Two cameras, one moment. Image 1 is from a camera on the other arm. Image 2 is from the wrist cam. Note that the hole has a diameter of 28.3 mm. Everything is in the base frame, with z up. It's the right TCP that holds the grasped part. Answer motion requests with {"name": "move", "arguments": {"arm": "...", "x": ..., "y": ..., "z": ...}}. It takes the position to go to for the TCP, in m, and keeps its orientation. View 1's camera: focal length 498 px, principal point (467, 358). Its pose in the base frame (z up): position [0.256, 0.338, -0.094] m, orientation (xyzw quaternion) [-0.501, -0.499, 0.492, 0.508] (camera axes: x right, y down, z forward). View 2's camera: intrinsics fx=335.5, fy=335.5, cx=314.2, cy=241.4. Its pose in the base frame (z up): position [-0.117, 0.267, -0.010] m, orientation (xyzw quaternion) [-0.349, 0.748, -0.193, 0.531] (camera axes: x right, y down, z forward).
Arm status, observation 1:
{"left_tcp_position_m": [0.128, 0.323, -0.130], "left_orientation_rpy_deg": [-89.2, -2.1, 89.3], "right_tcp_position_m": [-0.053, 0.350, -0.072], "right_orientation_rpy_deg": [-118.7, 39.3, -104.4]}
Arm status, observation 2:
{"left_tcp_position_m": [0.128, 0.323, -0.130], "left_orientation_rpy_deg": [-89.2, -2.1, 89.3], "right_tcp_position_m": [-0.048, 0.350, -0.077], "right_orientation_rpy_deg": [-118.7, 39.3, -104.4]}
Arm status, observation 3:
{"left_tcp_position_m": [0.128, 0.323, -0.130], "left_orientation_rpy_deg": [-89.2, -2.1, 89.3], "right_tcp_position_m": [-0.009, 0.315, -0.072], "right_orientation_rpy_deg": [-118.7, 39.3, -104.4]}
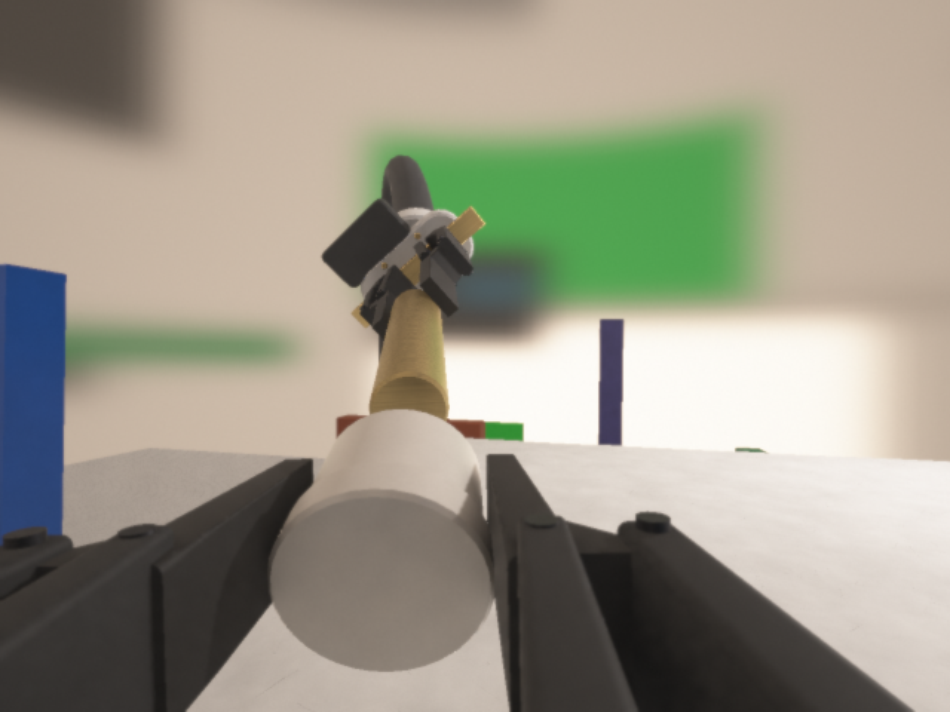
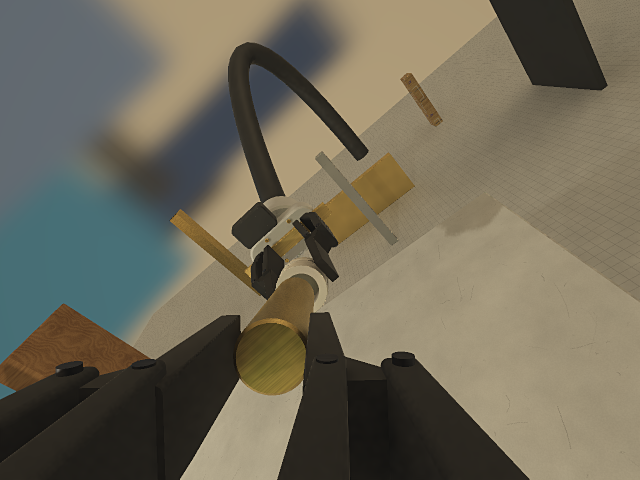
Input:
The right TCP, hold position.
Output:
{"name": "move", "arguments": {"arm": "right", "x": -0.009, "y": 0.315, "z": -0.072}}
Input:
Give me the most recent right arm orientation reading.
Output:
[-118.7, 39.3, -104.4]
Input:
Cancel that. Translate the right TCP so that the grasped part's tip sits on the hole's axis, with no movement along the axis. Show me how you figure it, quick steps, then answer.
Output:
Now at [-0.009, 0.315, -0.072]
Move by [-0.001, 0.002, -0.004]
x: -0.009 - 0.001 = -0.010
y: 0.315 + 0.002 = 0.317
z: -0.072 - 0.004 = -0.076
Answer: {"name": "move", "arguments": {"arm": "right", "x": -0.010, "y": 0.317, "z": -0.076}}
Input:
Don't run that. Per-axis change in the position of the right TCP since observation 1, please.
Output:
[0.044, -0.035, 0.000]
